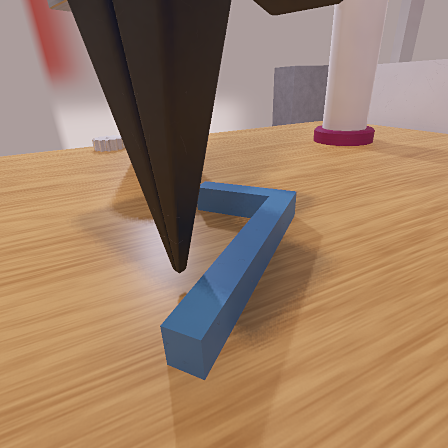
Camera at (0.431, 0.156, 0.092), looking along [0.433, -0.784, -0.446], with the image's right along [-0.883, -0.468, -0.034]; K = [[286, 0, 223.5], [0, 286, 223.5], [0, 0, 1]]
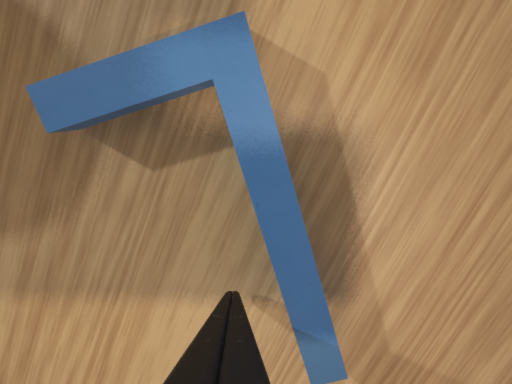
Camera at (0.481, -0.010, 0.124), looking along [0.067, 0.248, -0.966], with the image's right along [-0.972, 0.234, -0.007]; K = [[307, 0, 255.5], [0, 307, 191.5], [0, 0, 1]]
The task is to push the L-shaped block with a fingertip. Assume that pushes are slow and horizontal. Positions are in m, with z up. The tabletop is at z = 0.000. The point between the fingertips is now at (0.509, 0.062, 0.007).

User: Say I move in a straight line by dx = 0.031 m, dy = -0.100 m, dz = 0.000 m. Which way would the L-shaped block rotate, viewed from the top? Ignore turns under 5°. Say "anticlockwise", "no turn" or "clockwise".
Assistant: clockwise

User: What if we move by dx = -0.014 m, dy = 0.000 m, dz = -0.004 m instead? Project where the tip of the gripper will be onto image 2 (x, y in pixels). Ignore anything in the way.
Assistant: (264, 282)

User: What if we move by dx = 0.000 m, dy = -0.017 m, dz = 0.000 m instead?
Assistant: (222, 260)
